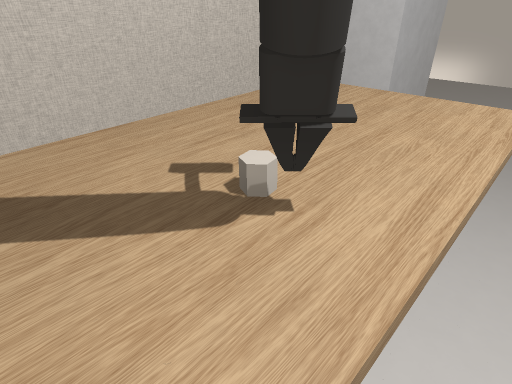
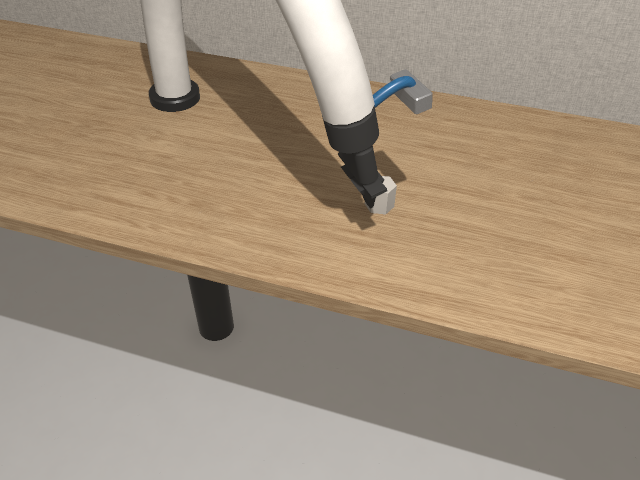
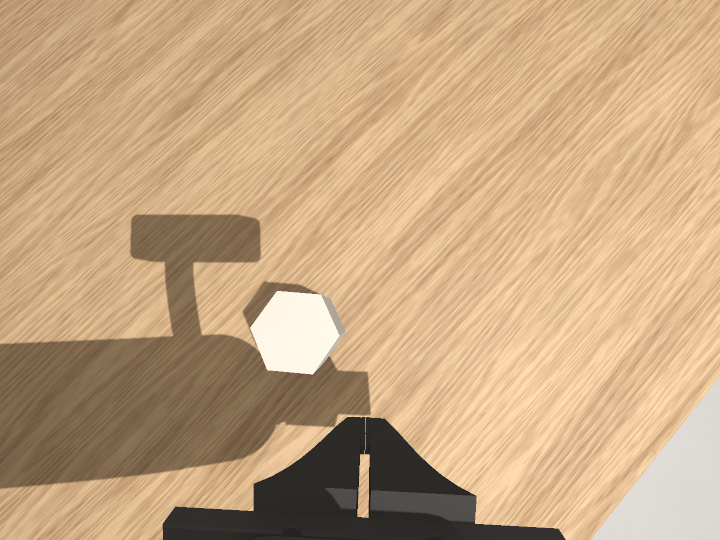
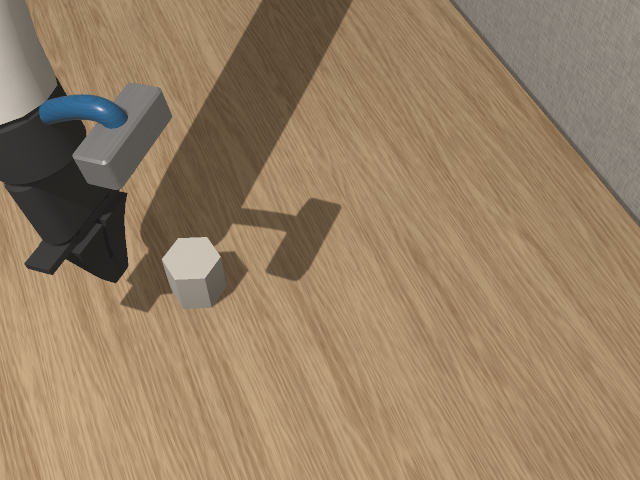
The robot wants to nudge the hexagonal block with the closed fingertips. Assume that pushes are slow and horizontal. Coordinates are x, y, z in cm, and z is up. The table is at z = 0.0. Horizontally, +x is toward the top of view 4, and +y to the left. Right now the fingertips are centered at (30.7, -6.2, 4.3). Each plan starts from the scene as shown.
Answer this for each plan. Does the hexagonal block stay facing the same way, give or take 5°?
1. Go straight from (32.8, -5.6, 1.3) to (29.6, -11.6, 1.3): No
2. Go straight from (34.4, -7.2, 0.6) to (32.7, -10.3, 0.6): Yes
